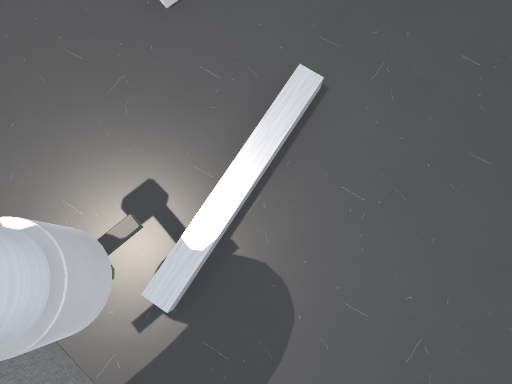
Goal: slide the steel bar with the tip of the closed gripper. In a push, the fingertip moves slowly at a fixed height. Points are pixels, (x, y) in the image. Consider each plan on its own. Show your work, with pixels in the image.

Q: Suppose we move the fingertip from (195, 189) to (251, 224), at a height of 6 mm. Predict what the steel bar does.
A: Center of mass: (238, 182)
Looking along the push, its line passes 27 mm right of the center of mass.
Pushing on the right turns it counterclockwise.
Answer: It slides, and turns counterclockwise by about 25° (seen from above).

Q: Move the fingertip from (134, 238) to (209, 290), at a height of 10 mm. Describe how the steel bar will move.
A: Center of mass: (238, 182)
Looking along the push, its line passes 97 mm right of the center of mass.
Pushing on the right turns it counterclockwise.
Answer: It slides, and turns counterclockwise by about 20° (seen from above).

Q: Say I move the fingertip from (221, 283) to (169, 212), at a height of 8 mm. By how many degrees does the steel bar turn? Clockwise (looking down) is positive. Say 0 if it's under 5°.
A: Center of mass: (238, 182)
Looking along the push, its line passes 69 mm left of the center of mass.
Pushing on the left turns it clockwise.
Answer: 24

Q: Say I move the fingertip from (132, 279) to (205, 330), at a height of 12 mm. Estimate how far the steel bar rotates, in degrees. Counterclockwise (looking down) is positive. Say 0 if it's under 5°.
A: Center of mass: (238, 182)
Looking along the push, its line passes 127 mm right of the center of mass.
Pushing on the right turns it counterclockwise.
Answer: 23
